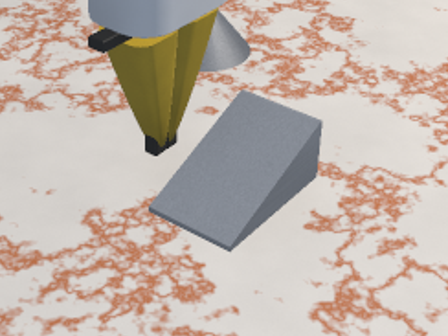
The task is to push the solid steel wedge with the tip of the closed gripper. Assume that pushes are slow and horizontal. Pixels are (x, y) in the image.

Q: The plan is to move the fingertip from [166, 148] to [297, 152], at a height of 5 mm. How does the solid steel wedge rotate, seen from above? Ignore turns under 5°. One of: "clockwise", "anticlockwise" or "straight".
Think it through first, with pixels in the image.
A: In the image, it goes mostly right.
The center of mass is at [248, 164]. Projected to the push's height, it's at [247, 176].
The push's line passes above the center of mass.
Pushing right, above the center of mass, turns it clockwise.
Answer: clockwise
